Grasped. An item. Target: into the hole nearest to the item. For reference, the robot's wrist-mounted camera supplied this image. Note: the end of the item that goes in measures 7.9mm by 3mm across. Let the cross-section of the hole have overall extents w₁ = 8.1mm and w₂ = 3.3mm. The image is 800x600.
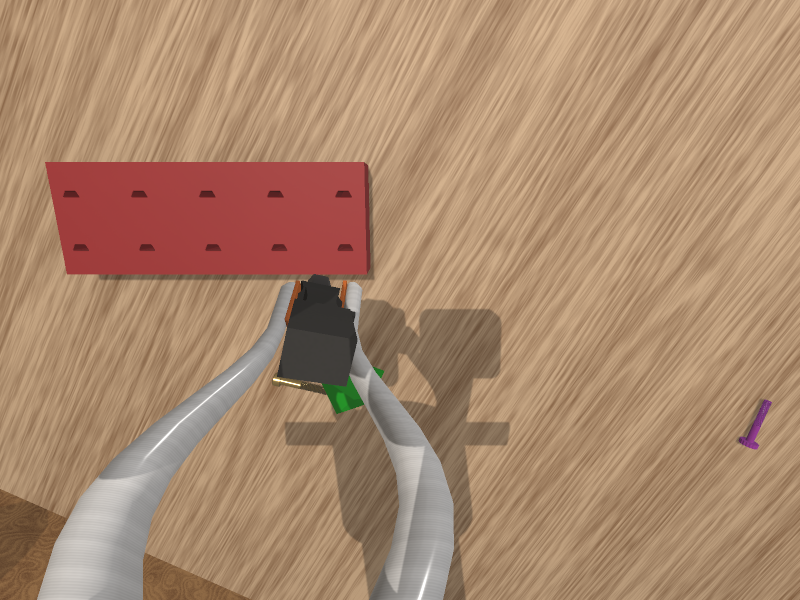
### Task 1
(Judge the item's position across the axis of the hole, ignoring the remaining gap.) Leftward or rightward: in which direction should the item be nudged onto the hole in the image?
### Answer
Leftward
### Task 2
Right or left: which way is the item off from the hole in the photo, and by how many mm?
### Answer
Right, 1.4 mm
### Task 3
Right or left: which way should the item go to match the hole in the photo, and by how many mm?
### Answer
Left, 1.4 mm
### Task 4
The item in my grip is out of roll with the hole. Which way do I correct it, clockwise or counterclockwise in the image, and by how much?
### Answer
Counterclockwise, by 15°.
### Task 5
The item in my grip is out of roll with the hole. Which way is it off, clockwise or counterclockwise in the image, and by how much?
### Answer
Clockwise, by 15°.
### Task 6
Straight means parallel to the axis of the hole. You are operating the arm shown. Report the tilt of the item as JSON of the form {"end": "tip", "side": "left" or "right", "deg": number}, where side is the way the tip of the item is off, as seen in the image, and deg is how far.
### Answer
{"end": "tip", "side": "left", "deg": 12}
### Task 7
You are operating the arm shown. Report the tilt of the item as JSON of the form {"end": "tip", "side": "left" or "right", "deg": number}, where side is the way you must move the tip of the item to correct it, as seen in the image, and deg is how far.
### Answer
{"end": "tip", "side": "right", "deg": 12}
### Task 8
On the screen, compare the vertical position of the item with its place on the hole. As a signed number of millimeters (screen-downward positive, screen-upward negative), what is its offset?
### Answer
+3.1 mm
